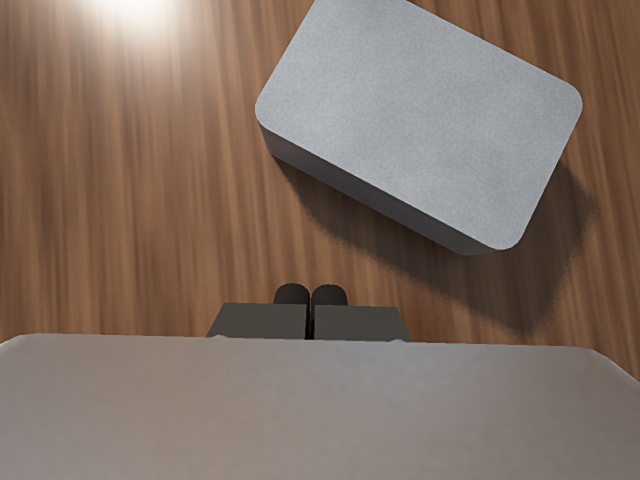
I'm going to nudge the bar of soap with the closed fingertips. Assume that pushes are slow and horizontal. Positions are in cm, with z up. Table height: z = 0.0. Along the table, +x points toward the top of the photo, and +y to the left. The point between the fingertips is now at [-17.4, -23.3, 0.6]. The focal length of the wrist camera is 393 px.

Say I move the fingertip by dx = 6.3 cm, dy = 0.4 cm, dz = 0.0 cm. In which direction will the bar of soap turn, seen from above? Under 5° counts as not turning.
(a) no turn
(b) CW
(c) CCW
b

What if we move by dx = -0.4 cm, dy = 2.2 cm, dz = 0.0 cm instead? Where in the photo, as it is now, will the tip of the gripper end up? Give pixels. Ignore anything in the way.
[241, 312]

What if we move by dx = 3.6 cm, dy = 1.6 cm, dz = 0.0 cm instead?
[261, 187]

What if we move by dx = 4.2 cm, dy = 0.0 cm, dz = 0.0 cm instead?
[311, 169]
